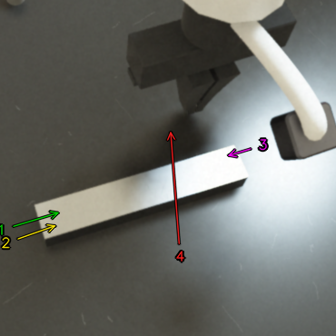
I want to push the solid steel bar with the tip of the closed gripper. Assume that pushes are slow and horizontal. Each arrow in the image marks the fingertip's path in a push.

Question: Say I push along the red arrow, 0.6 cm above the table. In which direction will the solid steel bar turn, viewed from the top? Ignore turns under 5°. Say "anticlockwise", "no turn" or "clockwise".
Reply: anticlockwise
